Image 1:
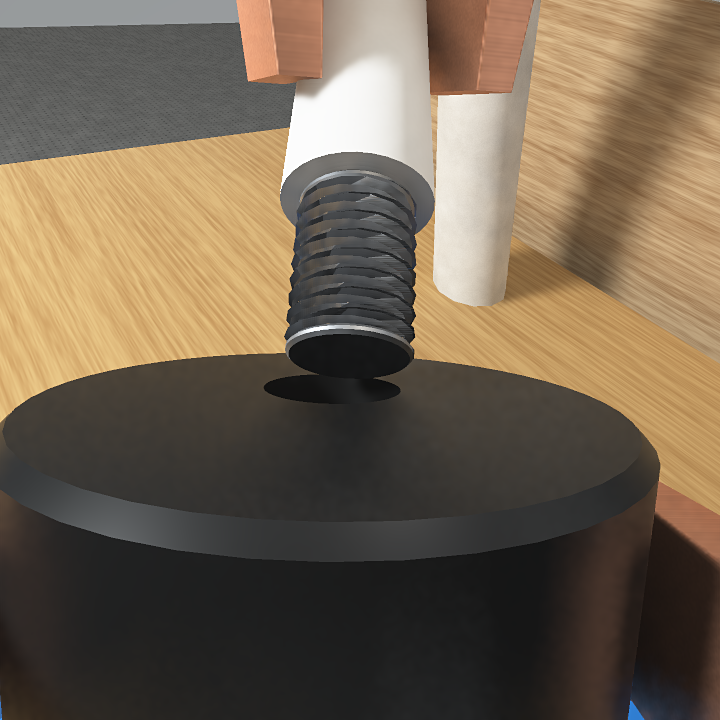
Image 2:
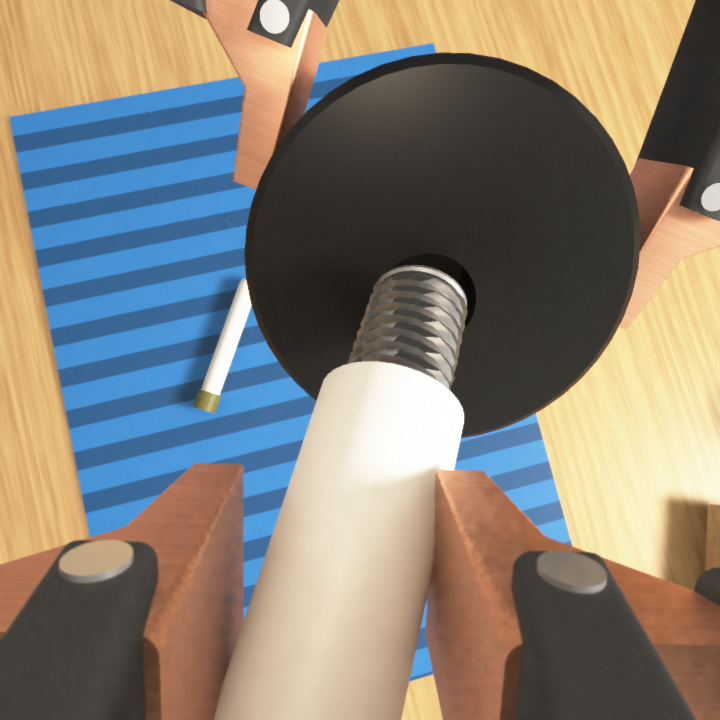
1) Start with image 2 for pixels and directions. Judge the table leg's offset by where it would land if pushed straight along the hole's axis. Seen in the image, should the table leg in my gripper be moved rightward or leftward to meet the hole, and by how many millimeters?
Rightward, 1.0 mm
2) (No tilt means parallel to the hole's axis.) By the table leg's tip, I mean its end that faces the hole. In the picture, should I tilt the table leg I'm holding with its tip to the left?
Yes
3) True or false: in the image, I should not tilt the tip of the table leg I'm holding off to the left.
False
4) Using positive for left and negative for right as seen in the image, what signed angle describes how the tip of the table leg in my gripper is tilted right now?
-17°
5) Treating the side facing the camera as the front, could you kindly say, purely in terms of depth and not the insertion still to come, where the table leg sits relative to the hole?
In front of it
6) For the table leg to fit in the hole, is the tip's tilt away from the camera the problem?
No
